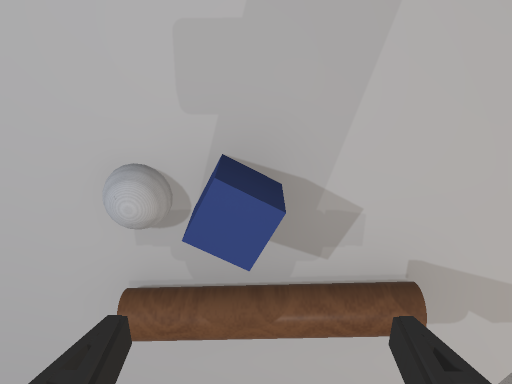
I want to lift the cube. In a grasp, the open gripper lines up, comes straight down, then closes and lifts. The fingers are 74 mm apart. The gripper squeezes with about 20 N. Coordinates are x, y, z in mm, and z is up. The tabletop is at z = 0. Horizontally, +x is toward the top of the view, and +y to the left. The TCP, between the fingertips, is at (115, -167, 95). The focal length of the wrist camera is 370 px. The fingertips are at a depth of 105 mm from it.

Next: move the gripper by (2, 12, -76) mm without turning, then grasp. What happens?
It's held firmly, and lifts cleanly.

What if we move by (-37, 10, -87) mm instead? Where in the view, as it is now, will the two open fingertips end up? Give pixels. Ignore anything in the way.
(172, 265) and (308, 265)
